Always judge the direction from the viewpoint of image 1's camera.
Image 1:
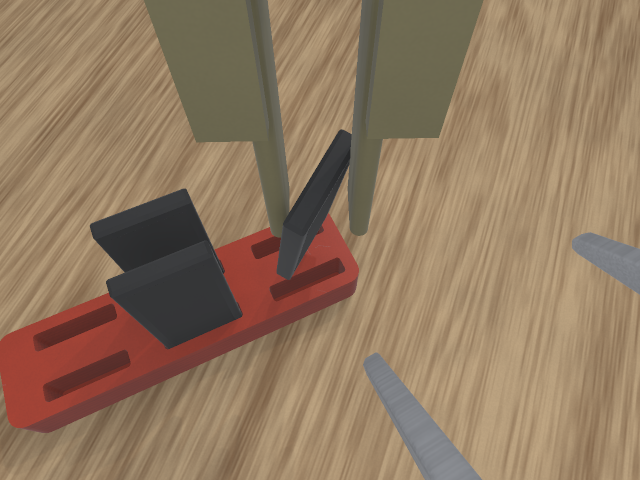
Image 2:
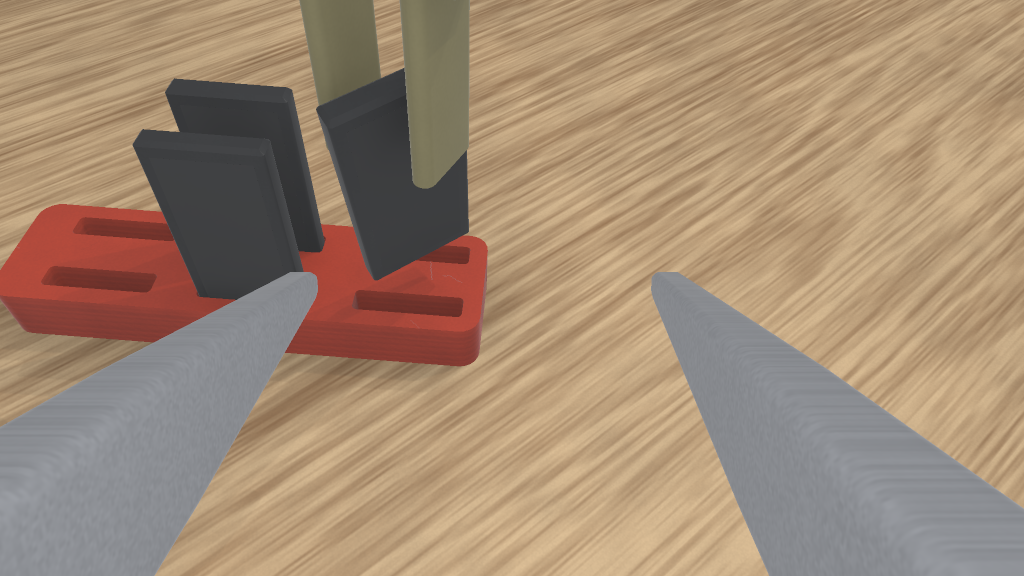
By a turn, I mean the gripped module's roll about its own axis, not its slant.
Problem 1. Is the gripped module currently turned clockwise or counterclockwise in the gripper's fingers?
clockwise
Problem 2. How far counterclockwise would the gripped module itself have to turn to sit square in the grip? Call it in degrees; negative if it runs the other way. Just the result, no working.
30
